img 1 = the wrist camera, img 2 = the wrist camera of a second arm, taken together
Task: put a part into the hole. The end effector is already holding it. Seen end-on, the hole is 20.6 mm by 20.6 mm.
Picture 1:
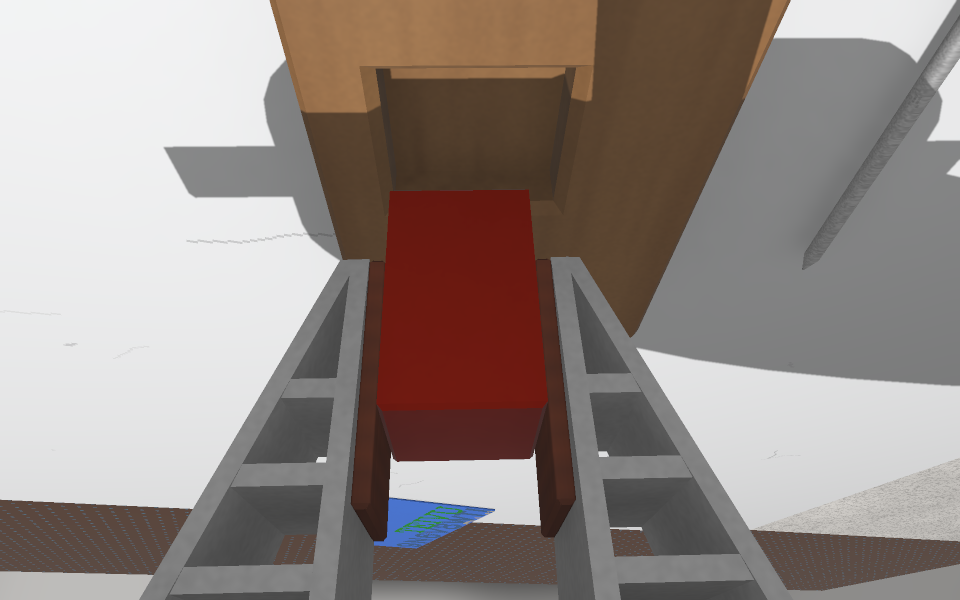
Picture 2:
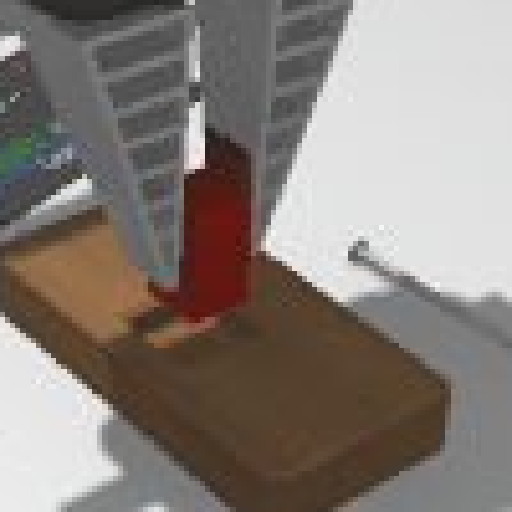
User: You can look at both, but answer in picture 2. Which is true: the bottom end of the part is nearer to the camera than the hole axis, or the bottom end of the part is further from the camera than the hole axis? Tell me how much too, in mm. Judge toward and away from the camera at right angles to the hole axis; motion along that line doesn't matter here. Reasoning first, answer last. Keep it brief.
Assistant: Picture 2: tip at (198, 298), hole at (195, 322)
Picture 1: tip at (460, 230), hole at (475, 151)
Let g be the gap along the axis, d the offset away from picture 2's camera, and s the offset to the right in picture 2
s ≈ 0.7 mm
In picture 2 it looks 4.8 mm out along the axis: 0.81 g + 0.58 d = 4.8
In picture 1 it looks 8.7 mm out along the axis: 0.7 g - 0.55 d + 0.45 s = 8.7
Solving: g = 8.8 mm, d = -4.0 mm
Answer: 4.0 mm nearer

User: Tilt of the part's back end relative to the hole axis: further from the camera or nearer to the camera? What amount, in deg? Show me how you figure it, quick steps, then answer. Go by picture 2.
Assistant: Tip at (198, 298)
20 mm back along its center line: (197, 211)
If it were straight, that would be at (197, 211)
The difference has a component of 0.0 px nearer to the camera
At about 2.83 px/mm, that's 0.0 / 2.83 = 0.0 mm
Its back end leans asin(0.0 / 20) = 0° that way
Answer: 0°

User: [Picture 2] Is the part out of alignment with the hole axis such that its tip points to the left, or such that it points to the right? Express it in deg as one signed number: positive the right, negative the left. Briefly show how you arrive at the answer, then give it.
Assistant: Tip at (198, 298)
20 mm back along its center line: (197, 211)
If it were straight, that would be at (197, 211)
The difference has a component of 0.0 px to the left
At about 5.26 px/mm, that's 0.0 / 5.26 = 0.0 mm
Its back end leans asin(0.0 / 20) = 0° that way
Answer: 0
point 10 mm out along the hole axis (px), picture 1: (477, 218)
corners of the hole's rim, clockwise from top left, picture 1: (374, 77), (577, 76), (554, 208), (394, 210)
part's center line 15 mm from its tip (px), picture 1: (461, 348)
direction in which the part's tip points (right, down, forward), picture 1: [-0.02, -0.85, 0.53]
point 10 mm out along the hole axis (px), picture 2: (194, 281)
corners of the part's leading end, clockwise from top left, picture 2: (150, 294), (204, 271), (245, 302), (192, 325)
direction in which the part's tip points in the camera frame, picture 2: [-0.07, 0.73, 0.68]
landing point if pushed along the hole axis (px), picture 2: (198, 333)
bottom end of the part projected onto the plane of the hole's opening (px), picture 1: (459, 173)

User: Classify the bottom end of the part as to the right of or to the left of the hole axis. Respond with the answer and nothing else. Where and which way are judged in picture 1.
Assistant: left

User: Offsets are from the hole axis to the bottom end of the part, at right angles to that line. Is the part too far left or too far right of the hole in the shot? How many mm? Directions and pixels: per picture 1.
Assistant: Left, 2.0 mm
